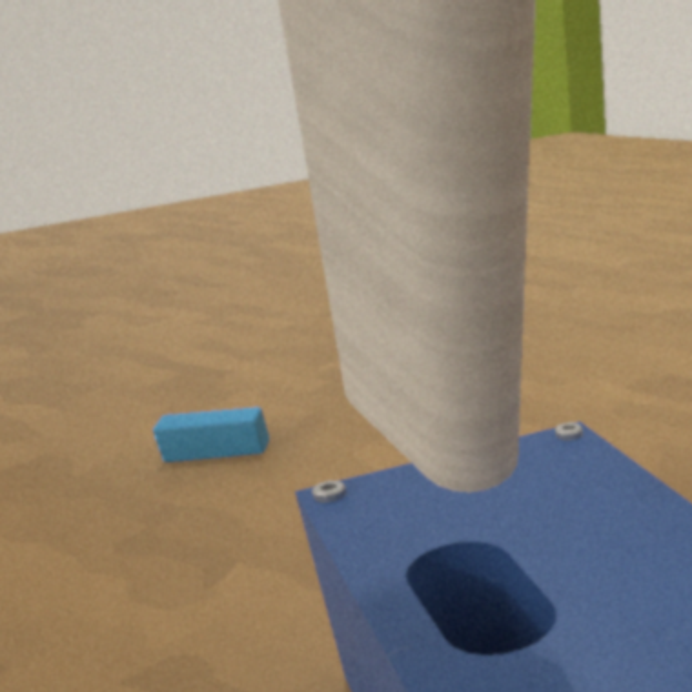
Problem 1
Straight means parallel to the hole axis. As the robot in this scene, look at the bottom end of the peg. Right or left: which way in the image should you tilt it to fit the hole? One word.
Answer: right
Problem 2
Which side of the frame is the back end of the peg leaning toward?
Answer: Right
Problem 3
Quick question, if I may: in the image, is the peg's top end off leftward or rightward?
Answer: It is off 4° rightward.
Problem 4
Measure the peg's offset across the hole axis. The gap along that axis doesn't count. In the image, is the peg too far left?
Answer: Yes
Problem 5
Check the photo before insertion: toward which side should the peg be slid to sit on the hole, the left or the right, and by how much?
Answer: The right, 2.9 mm
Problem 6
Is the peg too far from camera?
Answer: Yes
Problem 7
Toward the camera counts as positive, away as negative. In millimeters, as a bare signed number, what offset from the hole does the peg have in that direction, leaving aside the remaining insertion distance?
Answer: -1.9
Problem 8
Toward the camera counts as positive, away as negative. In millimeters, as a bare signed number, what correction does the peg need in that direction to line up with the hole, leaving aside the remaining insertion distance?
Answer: 1.9
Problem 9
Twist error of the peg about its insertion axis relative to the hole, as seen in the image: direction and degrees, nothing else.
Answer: counterclockwise 15°
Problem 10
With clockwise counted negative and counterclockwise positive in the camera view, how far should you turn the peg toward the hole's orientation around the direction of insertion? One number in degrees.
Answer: -15°
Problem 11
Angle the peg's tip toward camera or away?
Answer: toward
